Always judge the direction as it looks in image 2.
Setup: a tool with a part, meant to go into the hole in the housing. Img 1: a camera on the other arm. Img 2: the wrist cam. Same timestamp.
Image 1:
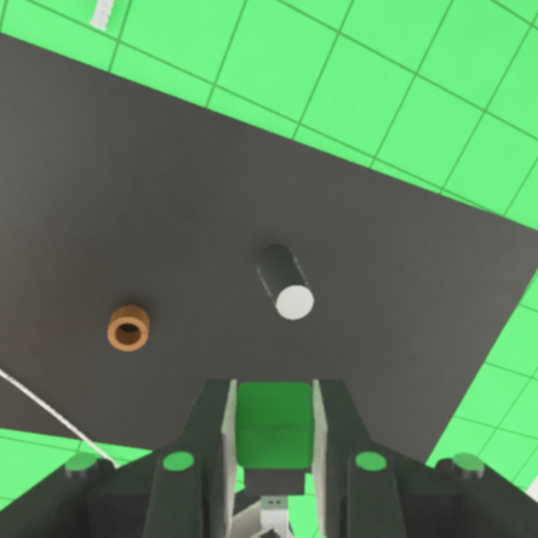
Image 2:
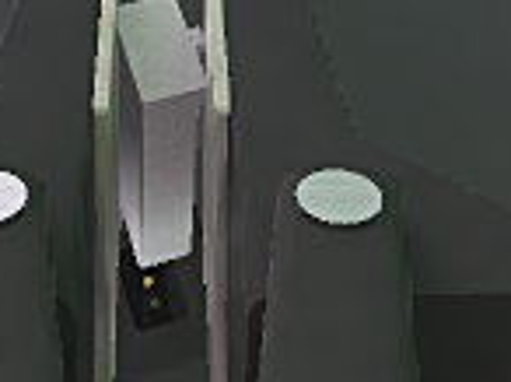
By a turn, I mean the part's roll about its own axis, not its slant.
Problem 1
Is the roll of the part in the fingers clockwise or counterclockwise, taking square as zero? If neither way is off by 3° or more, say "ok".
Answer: Counterclockwise
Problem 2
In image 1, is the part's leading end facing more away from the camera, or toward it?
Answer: Toward
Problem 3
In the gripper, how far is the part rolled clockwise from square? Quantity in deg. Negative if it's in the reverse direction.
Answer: -17
